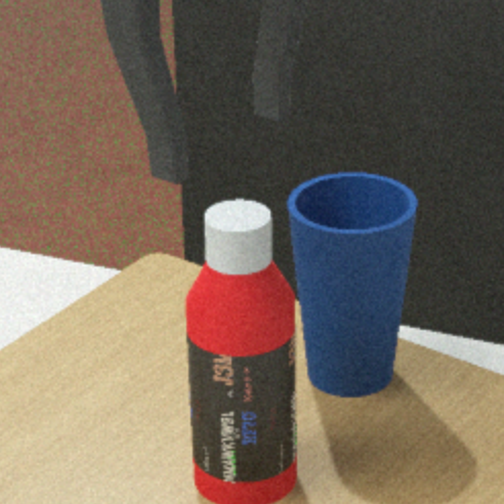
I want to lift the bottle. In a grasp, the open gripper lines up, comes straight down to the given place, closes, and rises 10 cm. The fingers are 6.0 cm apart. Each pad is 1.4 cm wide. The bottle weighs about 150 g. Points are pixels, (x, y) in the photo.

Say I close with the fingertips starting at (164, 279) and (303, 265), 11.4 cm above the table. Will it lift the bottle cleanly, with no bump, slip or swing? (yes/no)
yes
